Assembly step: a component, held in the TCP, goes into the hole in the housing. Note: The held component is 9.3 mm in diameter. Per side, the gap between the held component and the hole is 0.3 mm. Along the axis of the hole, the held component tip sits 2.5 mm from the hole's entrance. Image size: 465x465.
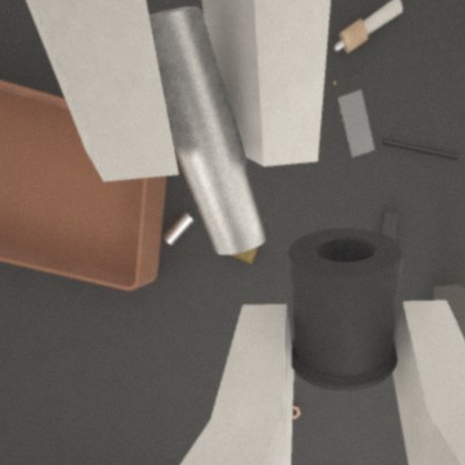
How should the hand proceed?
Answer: Tilt the component's tail end 11 deg right, pivoting on its leading end. Move the component 17 mm right and 1 mm farther from the camera. Then push it straight in.
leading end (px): (242, 241)
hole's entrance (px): (345, 248)
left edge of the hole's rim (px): (316, 249)
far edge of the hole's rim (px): (342, 237)
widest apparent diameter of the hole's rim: 58 px
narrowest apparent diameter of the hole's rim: 24 px
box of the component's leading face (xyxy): [215, 229, 270, 254]
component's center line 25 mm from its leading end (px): (172, 45)
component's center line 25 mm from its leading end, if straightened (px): (211, 40)
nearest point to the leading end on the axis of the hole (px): (345, 234)
